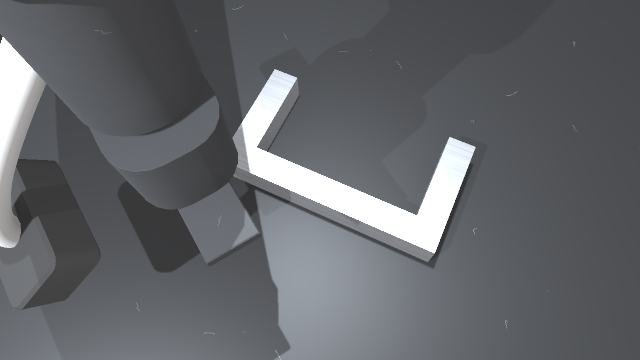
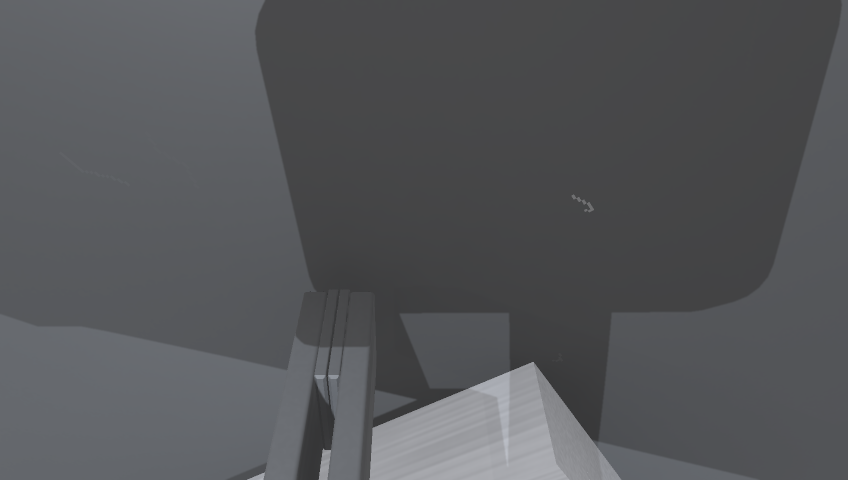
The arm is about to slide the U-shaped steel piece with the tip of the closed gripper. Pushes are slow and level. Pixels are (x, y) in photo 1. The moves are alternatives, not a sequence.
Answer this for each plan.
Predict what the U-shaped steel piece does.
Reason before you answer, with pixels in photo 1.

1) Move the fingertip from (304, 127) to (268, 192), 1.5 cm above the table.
Center of mass: (339, 175)
Looking along the push, its line passes 3.6 cm right of the center of mass.
Pushing on the right turns it counterclockwise.
Answer: It slides, and turns counterclockwise by about 20° (seen from above).

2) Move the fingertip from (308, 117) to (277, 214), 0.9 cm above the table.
Center of mass: (339, 175)
Looking along the push, its line passes 3.2 cm right of the center of mass.
Pushing on the right turns it counterclockwise.
Answer: It slides, and turns counterclockwise by about 25° (seen from above).

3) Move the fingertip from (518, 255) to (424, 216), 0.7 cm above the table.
Center of mass: (339, 175)
Looking along the push, its line passes 0.1 cm left of the center of mass.
That leaves almost no lever to turn it.
Answer: It slides along with almost no turn.

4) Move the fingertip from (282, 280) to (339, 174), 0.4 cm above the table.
Center of mass: (339, 175)
Looking along the push, its line passes 0.1 cm left of the center of mass.
That leaves almost no lever to turn it.
Answer: It slides along with almost no turn.

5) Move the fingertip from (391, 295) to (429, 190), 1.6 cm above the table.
Center of mass: (339, 175)
Looking along the push, its line passes 5.7 cm right of the center of mass.
Pushing on the right turns it counterclockwise.
Answer: It slides, and turns counterclockwise by about 25° (seen from above).
